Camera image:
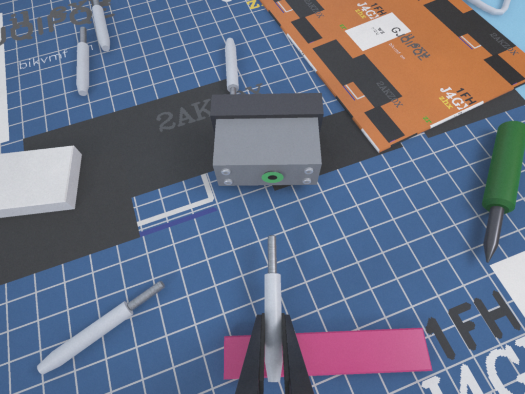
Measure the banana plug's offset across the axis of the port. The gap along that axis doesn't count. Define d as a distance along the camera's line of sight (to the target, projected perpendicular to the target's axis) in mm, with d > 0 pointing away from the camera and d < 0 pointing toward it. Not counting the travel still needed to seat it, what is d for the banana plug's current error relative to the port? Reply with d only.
6
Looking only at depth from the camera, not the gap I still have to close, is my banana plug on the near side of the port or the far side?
It's on the far side.
